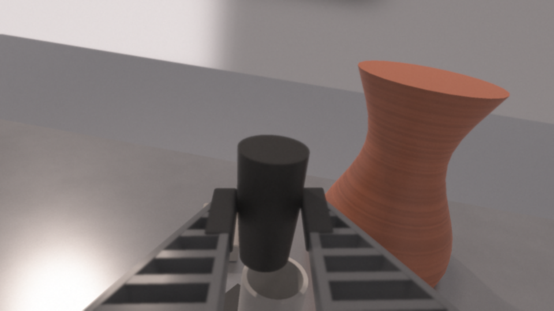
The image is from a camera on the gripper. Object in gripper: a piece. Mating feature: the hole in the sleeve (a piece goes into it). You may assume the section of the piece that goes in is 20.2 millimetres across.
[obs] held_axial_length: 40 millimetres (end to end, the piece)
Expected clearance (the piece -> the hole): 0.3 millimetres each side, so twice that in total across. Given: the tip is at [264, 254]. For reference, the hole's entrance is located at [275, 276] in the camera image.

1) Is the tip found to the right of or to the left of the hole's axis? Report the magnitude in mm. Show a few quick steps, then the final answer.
Tip at [264, 254], hole at [275, 276]
Gap along the axis ≈ 11.5 mm
Pushed straight in, it lands at [260, 279]
Its miss has a component of 14.0 px to the left
Scale that way ≈ 2.76 px/mm
Offset = 14.0 / 2.76 = 5.1 mm
Answer: Left, 5.1 mm
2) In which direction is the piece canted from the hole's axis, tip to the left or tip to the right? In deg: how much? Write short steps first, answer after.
Tip at [264, 254]
30 mm back along its center line: [271, 178]
If it were straight, that would be at [275, 179]
The difference has a component of 4.3 px to the left
At about 3.25 px/mm, that's 4.3 / 3.25 = 1.3 mm
Its top leans asin(1.3 / 30) = 2° that way, so its tip points to the right
Answer: Right, 2°
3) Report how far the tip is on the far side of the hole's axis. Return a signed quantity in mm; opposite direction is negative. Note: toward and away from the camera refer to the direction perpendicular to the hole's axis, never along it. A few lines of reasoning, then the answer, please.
Tip at [264, 254], hole at [275, 276]
Gap along the axis ≈ 11.5 mm
Pushed straight in, it lands at [260, 279]
Its miss has a component of 5.1 px nearer to the camera
Scale that way ≈ 2.06 px/mm
Offset = 5.1 / 2.06 = 2.5 mm
Answer: -2.5
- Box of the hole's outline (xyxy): [246, 256, 303, 299]
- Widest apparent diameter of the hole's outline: 57 px
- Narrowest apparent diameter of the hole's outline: 42 px
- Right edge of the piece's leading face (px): [288, 257]
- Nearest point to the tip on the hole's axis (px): [279, 252]
